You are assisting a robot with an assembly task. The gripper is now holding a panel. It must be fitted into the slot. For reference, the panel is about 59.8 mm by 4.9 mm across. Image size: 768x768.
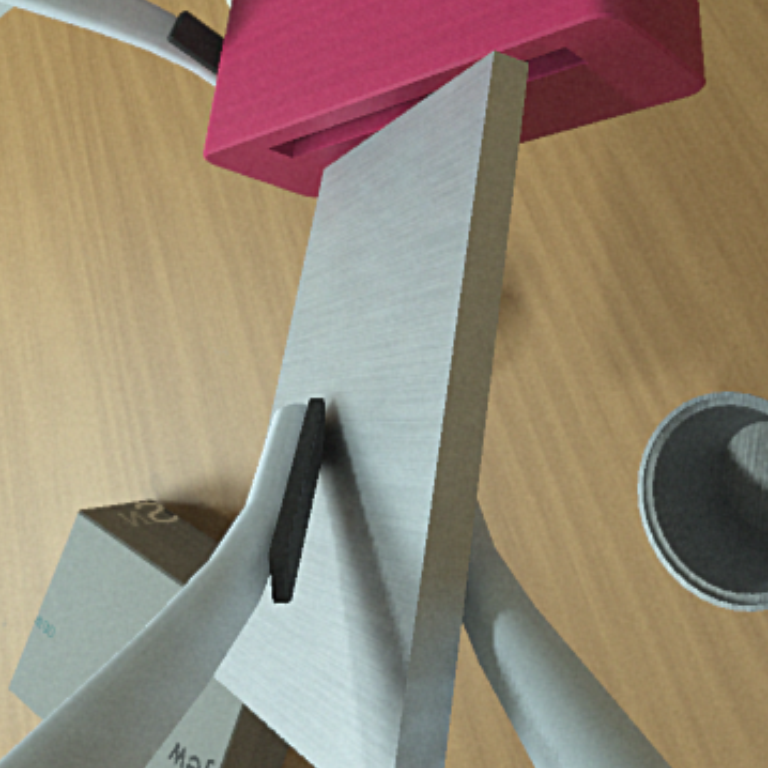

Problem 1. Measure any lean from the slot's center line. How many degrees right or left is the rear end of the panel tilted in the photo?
5.2° left.
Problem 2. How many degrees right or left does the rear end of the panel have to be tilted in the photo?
5.2° right.
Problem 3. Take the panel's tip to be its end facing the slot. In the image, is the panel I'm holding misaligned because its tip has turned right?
Yes
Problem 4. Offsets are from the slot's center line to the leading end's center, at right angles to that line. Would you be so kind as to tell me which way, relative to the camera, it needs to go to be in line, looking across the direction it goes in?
Away from the camera
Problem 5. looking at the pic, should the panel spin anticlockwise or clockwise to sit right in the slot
clockwise
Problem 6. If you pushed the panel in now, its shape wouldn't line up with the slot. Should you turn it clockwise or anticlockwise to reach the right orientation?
Turn it clockwise.
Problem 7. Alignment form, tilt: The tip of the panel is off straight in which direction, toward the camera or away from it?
The tip is off straight by 1.9° toward the camera.
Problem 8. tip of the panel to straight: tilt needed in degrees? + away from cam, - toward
+1.9°
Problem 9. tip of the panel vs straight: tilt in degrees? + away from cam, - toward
-1.9°
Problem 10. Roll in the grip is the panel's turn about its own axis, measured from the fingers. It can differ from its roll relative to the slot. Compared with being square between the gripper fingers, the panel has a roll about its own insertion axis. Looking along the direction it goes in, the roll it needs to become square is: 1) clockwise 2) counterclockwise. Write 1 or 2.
2
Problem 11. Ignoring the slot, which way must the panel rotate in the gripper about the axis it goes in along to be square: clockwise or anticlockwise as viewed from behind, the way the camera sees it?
anticlockwise
